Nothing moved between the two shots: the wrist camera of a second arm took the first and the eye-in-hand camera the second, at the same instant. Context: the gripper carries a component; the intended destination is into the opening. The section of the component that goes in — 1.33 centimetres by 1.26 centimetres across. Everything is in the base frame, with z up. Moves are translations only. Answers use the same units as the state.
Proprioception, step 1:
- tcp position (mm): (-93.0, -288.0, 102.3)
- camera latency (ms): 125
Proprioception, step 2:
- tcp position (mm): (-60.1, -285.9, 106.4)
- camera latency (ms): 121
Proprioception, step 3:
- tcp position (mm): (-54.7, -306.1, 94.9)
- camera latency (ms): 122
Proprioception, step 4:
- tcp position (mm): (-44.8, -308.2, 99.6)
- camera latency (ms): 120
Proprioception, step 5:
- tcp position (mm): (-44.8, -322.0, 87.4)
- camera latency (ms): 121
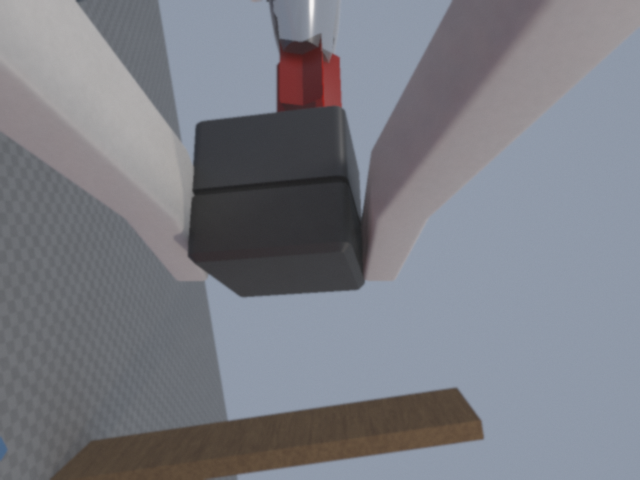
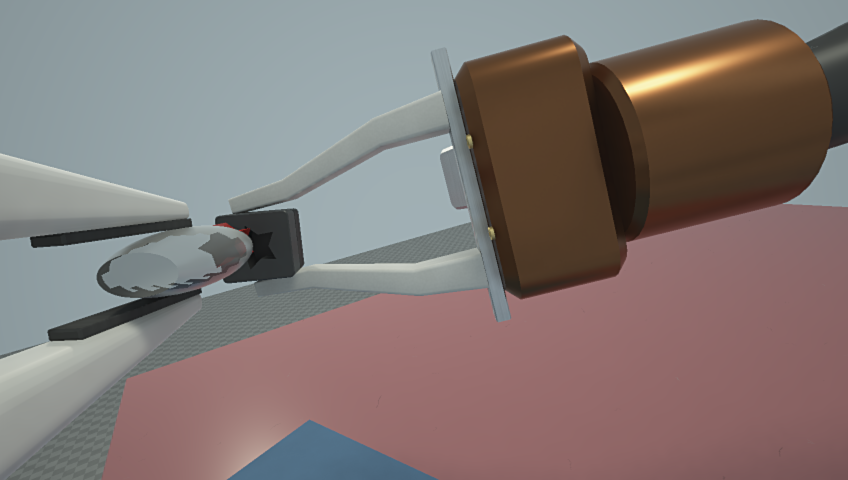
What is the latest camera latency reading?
121 ms
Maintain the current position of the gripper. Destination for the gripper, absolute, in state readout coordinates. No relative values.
(-44.8, -322.0, 87.4)
